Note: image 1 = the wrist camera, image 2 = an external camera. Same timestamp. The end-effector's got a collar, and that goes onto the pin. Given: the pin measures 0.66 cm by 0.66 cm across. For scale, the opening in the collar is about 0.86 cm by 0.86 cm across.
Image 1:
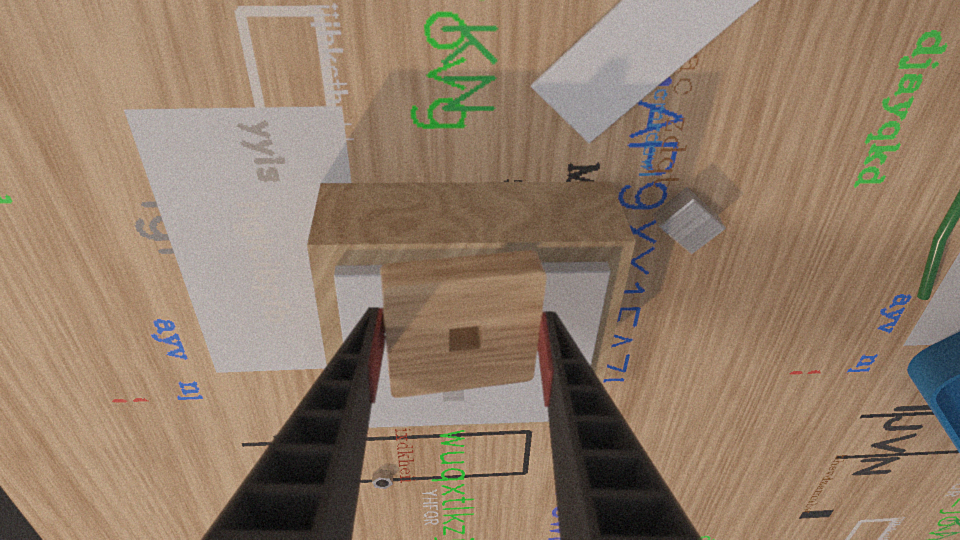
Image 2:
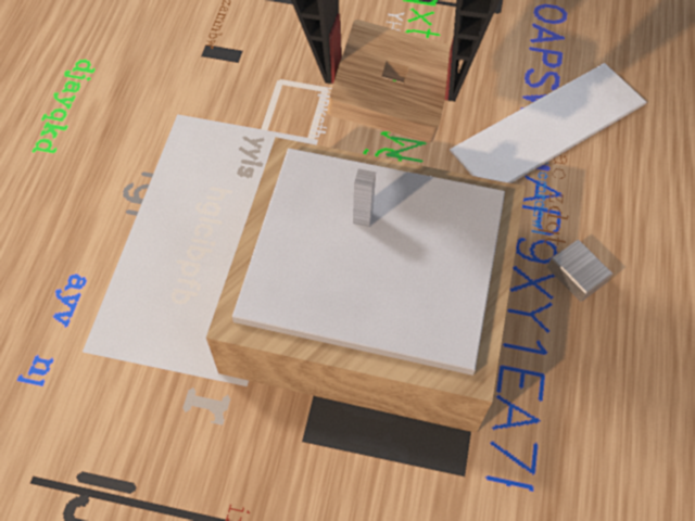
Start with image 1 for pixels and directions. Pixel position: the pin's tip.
(453, 394)

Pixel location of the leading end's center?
(459, 314)

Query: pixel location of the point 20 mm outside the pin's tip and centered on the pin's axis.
(455, 448)

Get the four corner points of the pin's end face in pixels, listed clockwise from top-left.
(442, 387), (464, 386), (463, 400), (442, 401)

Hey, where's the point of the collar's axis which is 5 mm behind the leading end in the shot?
(462, 327)

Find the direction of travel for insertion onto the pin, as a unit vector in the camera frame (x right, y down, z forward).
[-0.07, -0.64, 0.77]

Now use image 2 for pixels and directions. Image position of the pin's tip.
(365, 177)

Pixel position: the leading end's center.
(390, 88)

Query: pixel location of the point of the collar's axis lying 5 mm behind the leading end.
(392, 79)

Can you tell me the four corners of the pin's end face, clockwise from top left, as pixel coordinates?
(358, 168), (376, 172), (372, 186), (354, 183)

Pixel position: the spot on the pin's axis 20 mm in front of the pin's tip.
(367, 143)

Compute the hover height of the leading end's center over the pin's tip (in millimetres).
4.7 mm

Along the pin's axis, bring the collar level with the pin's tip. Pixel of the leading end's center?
(389, 96)

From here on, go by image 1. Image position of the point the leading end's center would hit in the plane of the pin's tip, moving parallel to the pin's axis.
(458, 302)

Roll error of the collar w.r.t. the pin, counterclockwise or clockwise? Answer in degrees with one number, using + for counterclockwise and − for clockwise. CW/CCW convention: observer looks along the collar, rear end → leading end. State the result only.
0

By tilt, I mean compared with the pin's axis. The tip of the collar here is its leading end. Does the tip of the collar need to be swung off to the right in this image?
Yes.

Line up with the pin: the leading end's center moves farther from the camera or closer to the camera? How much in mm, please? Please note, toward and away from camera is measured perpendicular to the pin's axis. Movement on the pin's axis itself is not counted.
Farther, 38.5 mm

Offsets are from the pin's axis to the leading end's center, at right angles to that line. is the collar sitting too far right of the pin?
yes

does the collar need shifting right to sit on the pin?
no
